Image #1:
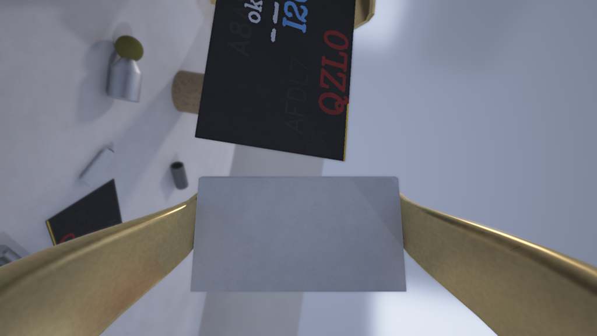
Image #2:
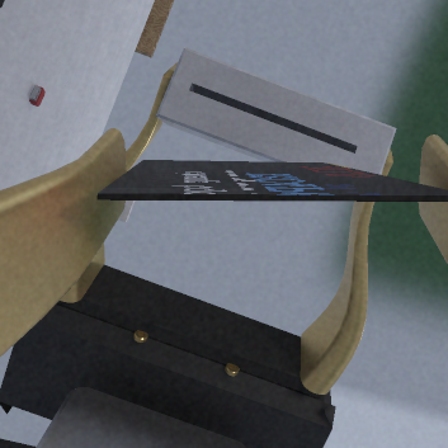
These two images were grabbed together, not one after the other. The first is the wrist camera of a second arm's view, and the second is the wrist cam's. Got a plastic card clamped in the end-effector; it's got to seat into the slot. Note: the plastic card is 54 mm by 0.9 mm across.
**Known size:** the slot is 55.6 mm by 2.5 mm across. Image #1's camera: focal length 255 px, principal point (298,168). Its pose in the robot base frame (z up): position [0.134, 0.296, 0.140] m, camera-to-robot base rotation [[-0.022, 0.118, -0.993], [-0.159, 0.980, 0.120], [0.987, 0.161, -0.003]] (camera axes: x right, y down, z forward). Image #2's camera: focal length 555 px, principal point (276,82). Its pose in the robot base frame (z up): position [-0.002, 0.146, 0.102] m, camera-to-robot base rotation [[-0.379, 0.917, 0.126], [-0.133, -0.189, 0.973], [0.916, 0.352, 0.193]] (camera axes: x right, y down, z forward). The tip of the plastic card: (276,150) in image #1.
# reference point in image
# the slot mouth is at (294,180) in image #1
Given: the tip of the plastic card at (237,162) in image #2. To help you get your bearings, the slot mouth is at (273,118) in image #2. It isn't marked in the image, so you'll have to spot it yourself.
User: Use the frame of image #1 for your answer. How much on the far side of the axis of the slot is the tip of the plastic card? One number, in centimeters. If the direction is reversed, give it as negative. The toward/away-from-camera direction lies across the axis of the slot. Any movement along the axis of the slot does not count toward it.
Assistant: -1.7
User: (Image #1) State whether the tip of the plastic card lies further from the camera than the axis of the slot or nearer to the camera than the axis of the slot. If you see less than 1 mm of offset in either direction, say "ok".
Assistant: Nearer
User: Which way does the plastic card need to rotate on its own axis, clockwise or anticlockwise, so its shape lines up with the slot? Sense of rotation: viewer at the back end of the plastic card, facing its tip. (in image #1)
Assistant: Clockwise
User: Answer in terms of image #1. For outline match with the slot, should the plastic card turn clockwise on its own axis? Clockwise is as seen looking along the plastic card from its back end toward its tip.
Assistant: Yes
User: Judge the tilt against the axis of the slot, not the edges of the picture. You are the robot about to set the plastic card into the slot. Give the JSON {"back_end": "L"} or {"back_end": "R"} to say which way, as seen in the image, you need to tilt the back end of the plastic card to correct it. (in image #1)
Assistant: {"back_end": "L"}
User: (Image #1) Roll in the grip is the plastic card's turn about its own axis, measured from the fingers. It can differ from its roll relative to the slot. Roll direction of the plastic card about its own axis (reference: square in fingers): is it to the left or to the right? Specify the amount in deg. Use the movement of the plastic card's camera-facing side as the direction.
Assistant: 0°
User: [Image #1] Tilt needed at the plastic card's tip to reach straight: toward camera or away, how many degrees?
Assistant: Toward, 2°
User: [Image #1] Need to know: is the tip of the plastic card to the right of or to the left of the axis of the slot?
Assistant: Left
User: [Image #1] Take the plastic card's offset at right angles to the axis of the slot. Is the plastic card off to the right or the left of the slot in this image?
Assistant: The left
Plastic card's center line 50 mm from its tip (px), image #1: (290,22)
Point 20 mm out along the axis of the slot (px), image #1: (294,133)
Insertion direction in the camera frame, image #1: [0.00, 0.98, -0.18]
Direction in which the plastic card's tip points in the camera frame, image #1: [-0.09, 0.98, -0.15]
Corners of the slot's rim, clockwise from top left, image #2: (191,83), (357,146), (355,153), (188,90)
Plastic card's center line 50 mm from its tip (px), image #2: (261,176)
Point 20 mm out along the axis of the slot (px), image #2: (280,112)
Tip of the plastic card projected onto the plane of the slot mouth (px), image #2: (237,163)
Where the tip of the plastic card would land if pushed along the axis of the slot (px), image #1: (276,173)
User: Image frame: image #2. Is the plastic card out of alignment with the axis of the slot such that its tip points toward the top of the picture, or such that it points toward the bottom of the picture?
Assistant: Up
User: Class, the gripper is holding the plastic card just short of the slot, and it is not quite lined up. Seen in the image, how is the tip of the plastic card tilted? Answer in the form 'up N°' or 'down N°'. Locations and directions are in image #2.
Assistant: up 4°
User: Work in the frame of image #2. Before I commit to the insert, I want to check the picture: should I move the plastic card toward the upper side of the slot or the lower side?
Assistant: Move it toward the upper side in the picture.
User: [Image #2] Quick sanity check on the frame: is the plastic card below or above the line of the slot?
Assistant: Below
